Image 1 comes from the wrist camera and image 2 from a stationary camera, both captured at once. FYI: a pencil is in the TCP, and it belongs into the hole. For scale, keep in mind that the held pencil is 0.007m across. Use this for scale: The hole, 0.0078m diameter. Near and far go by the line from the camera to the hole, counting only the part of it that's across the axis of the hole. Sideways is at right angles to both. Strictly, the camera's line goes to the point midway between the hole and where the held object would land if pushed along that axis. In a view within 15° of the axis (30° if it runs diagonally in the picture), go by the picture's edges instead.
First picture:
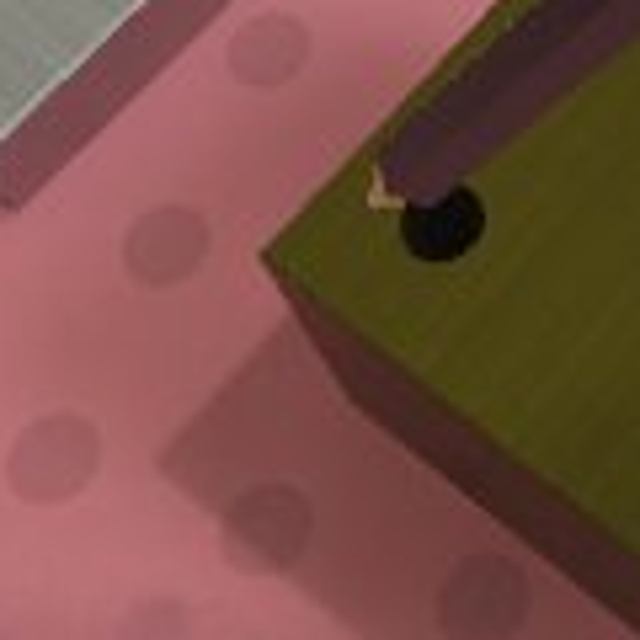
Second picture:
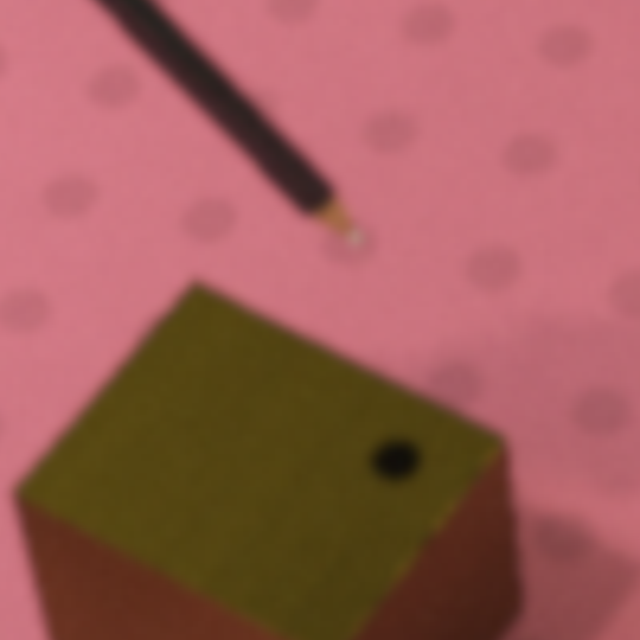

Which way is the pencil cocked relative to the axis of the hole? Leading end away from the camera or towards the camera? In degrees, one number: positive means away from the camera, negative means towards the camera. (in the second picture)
-6
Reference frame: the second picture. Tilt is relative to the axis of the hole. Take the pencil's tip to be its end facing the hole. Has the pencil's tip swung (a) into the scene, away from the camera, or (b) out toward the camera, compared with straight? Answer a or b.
b
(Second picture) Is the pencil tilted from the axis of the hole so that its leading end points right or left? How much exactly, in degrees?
27 degrees right
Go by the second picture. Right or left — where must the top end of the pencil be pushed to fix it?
It must be pushed to the right.
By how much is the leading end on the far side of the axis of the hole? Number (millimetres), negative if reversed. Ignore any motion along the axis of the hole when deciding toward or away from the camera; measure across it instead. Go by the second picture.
+11.6
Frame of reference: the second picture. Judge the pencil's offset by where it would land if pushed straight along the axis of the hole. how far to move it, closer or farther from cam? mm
closer, 11.6 mm
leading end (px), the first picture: (374, 201)
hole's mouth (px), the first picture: (442, 222)
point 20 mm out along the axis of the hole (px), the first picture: (405, 140)
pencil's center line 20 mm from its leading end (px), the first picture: (457, 129)
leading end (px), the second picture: (359, 241)
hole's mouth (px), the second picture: (396, 460)
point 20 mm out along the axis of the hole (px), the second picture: (385, 377)
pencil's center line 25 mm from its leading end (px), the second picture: (261, 139)
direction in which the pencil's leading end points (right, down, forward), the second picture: [0.50, 0.59, 0.64]
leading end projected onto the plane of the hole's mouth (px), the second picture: (380, 396)
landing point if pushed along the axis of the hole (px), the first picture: (447, 345)
